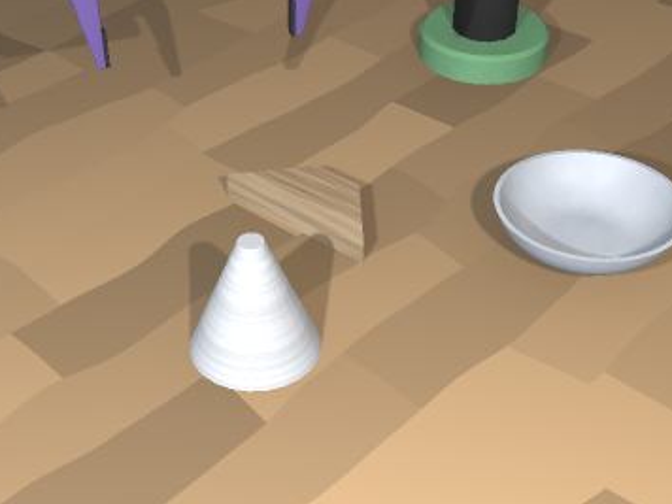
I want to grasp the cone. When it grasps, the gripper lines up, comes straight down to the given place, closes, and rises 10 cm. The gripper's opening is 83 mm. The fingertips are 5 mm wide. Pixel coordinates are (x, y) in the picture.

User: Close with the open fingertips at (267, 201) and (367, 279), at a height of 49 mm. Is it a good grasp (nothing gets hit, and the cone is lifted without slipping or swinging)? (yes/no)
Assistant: no
